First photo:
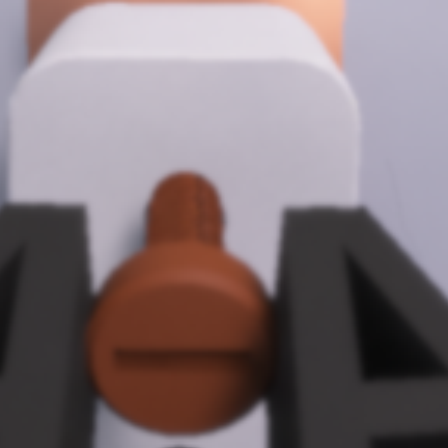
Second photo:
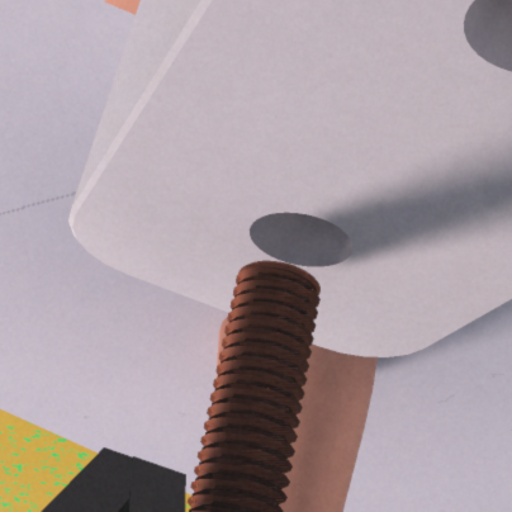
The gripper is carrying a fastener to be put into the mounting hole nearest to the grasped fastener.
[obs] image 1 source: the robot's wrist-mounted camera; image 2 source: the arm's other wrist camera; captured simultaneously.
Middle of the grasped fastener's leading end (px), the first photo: [185, 203]
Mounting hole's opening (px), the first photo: [184, 222]
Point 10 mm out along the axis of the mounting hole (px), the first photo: [183, 268]
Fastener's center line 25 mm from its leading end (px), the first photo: [182, 340]
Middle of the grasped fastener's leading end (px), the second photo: [279, 280]
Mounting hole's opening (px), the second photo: [300, 240]
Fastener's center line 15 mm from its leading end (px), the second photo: [237, 496]
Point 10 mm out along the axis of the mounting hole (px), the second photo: [275, 377]
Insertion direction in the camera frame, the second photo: [0.22, -0.80, 0.55]
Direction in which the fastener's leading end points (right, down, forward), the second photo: [0.22, -0.80, 0.55]
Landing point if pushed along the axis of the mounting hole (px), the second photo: [284, 254]
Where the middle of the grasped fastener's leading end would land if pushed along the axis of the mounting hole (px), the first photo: [185, 194]
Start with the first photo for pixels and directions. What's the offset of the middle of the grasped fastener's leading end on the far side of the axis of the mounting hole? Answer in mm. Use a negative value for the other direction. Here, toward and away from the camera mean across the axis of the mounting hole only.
-2.5
